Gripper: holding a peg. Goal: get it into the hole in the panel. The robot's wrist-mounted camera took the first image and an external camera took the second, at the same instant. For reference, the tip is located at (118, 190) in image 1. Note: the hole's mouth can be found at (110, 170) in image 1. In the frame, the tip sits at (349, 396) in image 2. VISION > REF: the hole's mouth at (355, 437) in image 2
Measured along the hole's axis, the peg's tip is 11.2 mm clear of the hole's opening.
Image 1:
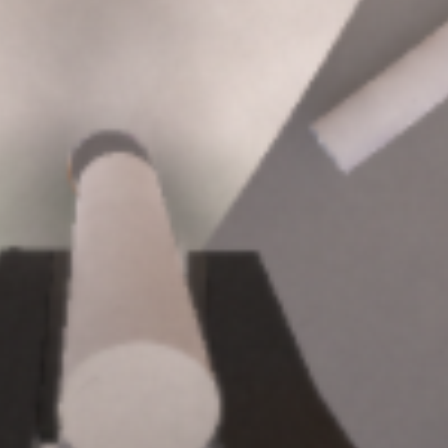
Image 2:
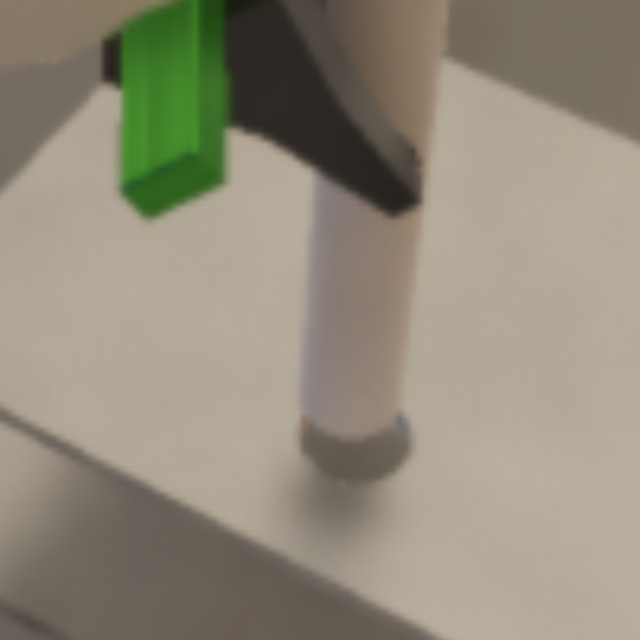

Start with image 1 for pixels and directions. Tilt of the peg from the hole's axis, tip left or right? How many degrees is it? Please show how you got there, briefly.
Tip at (118, 190)
50 mm back along its center line: (126, 271)
If it were straight, that would be at (119, 261)
The difference has a component of 6.9 px right
At about 7.47 px/mm, that's 6.9 / 7.47 = 0.9 mm
Its back end leans asin(0.9 / 50) = 1° that way, so its tip points left
Final answer: 1° left

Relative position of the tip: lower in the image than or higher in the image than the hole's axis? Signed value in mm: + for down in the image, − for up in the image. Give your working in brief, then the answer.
Tip at (118, 190), hole at (110, 170)
Gap along the axis ≈ 11.2 mm
Pushed straight in, it lands at (118, 179)
Its miss has a component of 9.6 px down in the image
Scale that way ≈ 4.92 px/mm
Offset = 9.6 / 4.92 = 2.0 mm
Final answer: 2.0

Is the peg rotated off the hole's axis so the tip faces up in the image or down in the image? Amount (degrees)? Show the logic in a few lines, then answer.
Tip at (118, 190)
50 mm back along its center line: (126, 271)
If it were straight, that would be at (119, 261)
The difference has a component of 10.3 px down in the image
At about 6.81 px/mm, that's 10.3 / 6.81 = 1.5 mm
Its back end leans asin(1.5 / 50) = 2° that way, so its tip points up in the image
Final answer: 2° up

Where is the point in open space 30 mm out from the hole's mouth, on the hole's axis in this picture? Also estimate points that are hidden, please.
(108, 201)

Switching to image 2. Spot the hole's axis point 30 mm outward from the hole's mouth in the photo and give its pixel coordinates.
(375, 298)

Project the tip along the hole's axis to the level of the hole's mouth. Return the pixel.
(342, 446)
